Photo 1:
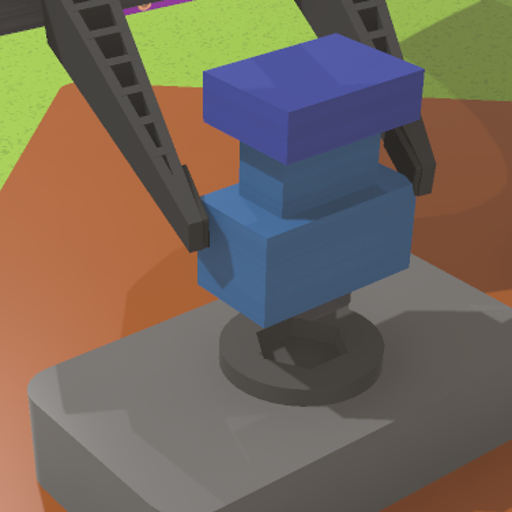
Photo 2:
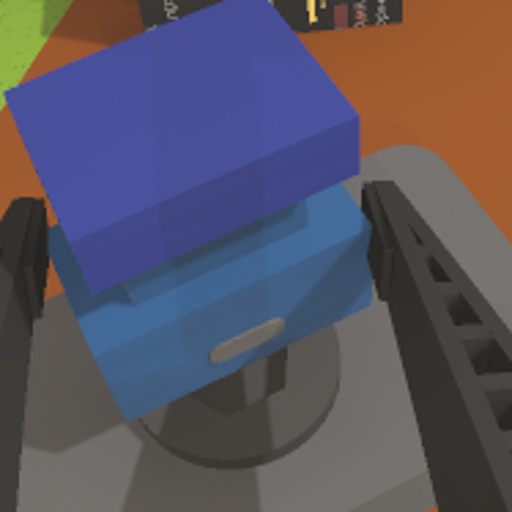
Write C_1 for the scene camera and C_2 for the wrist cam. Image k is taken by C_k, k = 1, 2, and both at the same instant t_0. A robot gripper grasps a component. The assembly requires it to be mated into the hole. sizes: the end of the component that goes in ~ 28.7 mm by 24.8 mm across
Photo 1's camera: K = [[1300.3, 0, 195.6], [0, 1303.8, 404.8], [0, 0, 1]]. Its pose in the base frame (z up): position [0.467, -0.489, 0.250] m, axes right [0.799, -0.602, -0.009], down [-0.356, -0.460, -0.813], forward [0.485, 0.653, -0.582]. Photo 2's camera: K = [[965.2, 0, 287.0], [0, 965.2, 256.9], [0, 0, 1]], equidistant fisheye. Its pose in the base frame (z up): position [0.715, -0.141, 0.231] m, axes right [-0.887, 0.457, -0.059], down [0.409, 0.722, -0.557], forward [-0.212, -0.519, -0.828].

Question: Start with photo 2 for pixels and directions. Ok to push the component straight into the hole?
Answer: Yes. It's lined up and straight, so slide it straight in.
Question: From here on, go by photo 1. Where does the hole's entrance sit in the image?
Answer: (301, 342)
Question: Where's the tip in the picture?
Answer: (303, 296)
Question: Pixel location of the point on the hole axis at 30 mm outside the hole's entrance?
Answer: (305, 254)
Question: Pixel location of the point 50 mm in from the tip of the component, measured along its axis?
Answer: (310, 136)
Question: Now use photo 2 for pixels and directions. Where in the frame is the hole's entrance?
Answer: (231, 358)
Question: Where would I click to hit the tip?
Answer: (223, 322)
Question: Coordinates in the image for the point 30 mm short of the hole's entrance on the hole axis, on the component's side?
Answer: (215, 288)
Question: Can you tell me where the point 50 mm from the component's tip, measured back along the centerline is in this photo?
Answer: (189, 176)
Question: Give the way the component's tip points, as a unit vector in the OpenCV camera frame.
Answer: [0.06, 0.55, 0.83]
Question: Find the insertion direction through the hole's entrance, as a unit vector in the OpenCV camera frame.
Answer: [0.06, 0.56, 0.83]
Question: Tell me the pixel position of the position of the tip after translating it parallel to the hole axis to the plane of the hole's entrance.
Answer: (231, 358)
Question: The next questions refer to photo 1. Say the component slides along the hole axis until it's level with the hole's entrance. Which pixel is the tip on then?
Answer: (301, 342)
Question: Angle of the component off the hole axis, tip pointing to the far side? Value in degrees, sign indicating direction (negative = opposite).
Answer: -0.2
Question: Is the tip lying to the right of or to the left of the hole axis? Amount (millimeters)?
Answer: left, 0.1 mm
